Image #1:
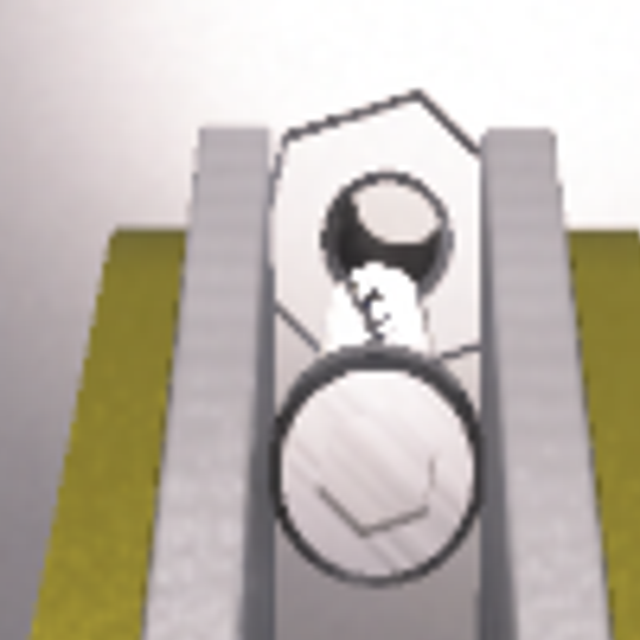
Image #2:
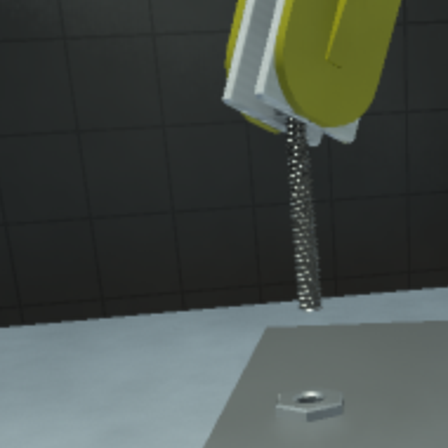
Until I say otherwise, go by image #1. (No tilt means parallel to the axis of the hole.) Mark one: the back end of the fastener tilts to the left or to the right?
right
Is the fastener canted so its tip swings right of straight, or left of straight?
Left
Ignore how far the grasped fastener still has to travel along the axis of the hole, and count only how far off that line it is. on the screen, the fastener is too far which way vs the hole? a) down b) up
a
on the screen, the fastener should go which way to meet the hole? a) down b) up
b
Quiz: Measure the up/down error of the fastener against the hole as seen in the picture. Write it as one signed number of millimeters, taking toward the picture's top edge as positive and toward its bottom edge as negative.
-1.4 mm
